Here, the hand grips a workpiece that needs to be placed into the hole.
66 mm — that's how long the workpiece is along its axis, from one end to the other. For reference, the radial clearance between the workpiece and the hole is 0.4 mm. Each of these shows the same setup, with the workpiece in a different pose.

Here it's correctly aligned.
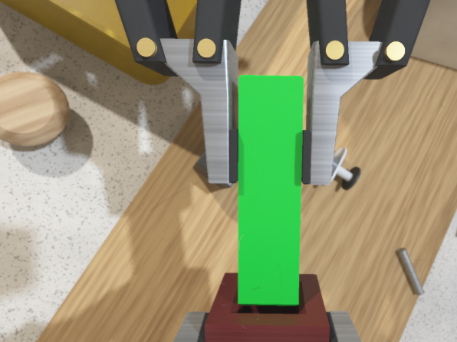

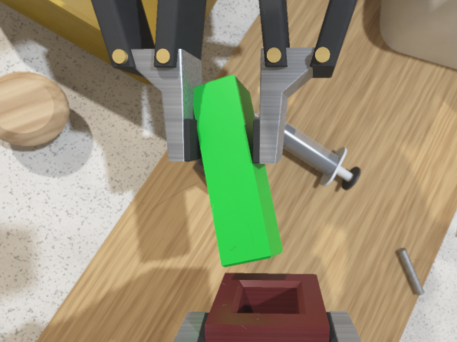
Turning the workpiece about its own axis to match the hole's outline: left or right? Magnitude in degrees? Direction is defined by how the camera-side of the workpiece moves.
12 deg right

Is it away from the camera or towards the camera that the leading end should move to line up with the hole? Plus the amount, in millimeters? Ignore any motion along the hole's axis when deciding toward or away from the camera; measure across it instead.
13 mm towards

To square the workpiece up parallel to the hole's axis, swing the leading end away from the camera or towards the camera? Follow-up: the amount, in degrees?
18 deg away

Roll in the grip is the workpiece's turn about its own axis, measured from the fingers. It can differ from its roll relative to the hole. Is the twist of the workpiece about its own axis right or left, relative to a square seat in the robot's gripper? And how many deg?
8 deg left

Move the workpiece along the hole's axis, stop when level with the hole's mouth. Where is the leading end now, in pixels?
x=254, y=277

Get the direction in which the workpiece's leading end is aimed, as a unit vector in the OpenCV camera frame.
[0.21, 0.96, -0.17]

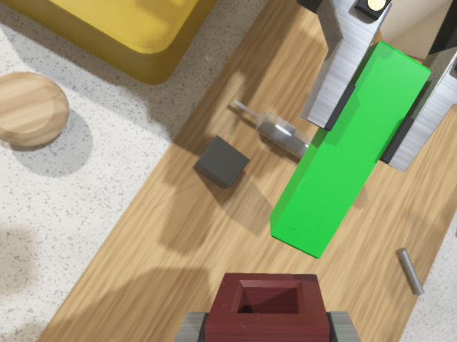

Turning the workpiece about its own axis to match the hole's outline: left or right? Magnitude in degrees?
4 deg left

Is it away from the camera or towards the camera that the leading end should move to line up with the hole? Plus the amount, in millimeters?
9 mm towards

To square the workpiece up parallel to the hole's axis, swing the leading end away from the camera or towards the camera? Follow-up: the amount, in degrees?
3 deg towards

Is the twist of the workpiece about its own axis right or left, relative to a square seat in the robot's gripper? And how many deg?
0 deg

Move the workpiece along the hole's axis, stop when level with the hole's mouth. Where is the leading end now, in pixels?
x=290, y=283

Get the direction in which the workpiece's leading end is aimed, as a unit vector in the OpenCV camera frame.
[-0.48, 0.87, 0.16]

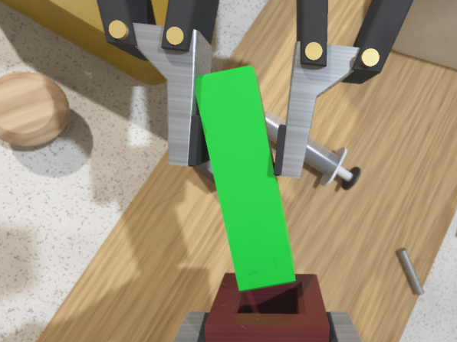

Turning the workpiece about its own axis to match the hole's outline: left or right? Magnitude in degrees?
0 deg

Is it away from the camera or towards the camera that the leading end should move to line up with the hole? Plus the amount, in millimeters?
5 mm towards

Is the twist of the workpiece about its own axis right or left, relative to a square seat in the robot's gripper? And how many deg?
0 deg

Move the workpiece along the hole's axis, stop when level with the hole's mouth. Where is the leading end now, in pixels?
x=268, y=287

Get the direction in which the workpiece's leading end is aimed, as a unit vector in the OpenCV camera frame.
[0.19, 0.97, 0.13]

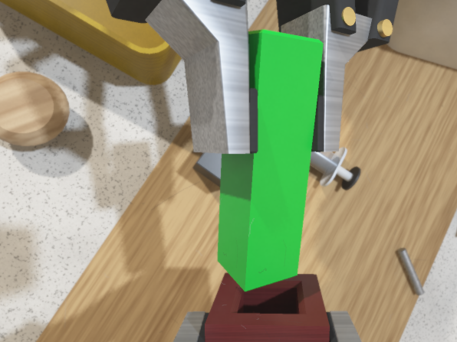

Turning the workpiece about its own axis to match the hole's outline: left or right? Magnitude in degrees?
35 deg left

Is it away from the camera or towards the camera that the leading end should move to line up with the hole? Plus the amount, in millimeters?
4 mm away

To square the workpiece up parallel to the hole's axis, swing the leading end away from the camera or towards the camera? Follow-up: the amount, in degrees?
8 deg towards

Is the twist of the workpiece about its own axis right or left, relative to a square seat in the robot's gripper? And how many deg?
0 deg

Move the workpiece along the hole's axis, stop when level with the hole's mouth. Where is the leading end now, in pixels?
x=256, y=302

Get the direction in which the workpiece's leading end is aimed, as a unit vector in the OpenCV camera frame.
[-0.08, 0.96, 0.26]

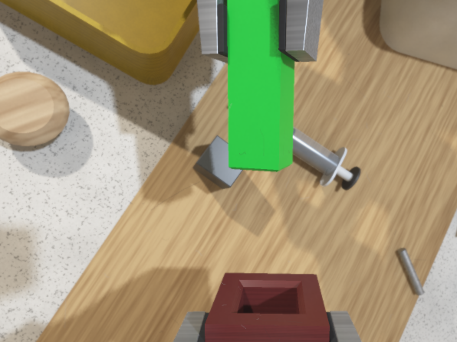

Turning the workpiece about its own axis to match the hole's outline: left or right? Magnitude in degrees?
16 deg right

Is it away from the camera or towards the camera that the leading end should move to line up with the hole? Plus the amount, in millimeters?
17 mm towards

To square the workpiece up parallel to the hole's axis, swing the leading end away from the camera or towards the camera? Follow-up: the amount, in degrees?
2 deg towards

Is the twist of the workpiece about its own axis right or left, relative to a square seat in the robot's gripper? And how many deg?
0 deg

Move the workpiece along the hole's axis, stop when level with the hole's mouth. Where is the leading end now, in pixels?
x=260, y=273

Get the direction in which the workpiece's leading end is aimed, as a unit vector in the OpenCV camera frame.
[-0.02, 0.99, 0.16]

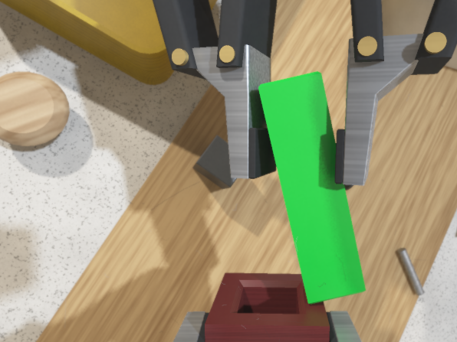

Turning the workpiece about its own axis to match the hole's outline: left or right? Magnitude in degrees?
2 deg left

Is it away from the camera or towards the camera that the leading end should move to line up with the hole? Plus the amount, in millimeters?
4 mm towards

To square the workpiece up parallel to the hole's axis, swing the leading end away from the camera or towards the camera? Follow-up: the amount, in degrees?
2 deg towards

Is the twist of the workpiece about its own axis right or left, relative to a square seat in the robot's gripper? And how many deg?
19 deg right

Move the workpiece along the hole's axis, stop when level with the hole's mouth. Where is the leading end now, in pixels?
x=331, y=293

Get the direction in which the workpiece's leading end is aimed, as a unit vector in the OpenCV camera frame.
[0.22, 0.97, 0.14]

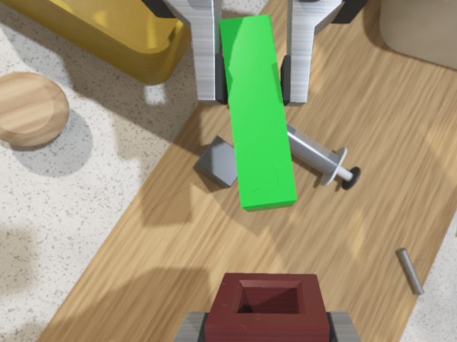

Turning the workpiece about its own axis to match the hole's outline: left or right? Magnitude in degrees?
2 deg left

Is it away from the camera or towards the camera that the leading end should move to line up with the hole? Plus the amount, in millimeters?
10 mm towards

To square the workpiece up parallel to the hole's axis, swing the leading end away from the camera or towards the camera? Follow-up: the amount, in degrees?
17 deg away

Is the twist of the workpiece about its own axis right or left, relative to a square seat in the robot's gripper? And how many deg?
3 deg left

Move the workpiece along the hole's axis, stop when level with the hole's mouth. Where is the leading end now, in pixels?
x=269, y=281

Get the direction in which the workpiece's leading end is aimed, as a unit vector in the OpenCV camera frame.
[0.13, 0.98, -0.16]
